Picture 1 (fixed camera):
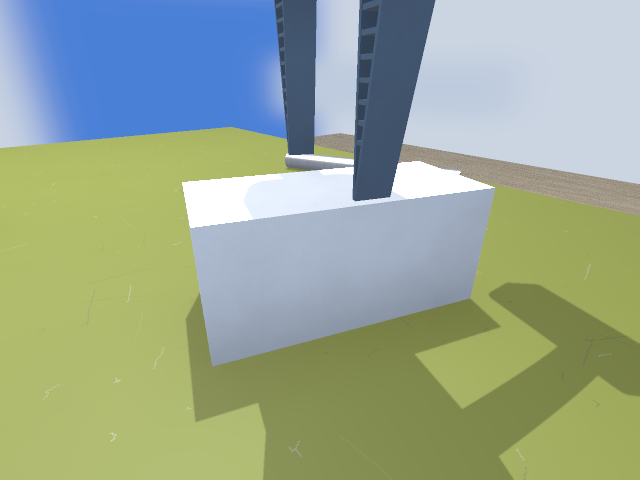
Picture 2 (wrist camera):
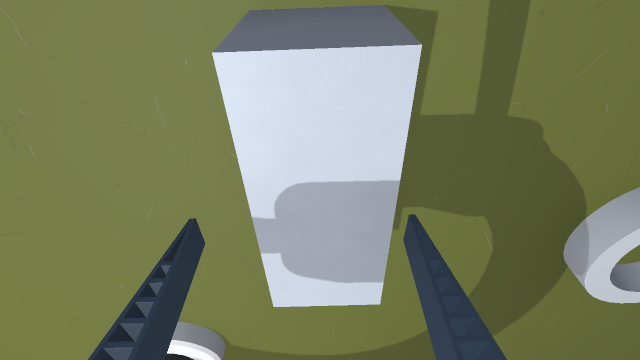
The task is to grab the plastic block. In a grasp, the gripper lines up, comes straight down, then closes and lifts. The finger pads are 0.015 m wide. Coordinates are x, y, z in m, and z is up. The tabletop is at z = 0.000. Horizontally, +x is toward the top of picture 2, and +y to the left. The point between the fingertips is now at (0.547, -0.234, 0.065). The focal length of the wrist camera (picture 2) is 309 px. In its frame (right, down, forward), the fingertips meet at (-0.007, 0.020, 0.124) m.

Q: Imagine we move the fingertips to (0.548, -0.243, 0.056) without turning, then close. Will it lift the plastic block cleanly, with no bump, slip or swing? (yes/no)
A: yes
